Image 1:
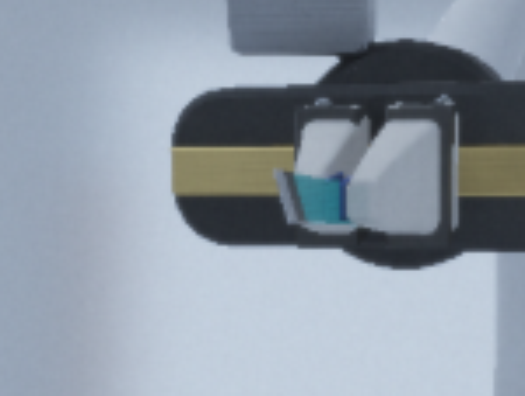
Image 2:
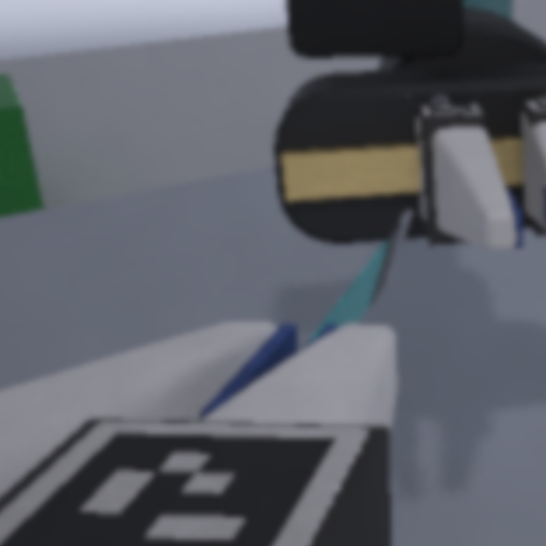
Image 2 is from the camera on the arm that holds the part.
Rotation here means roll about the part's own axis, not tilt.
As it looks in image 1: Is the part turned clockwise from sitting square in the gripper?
no
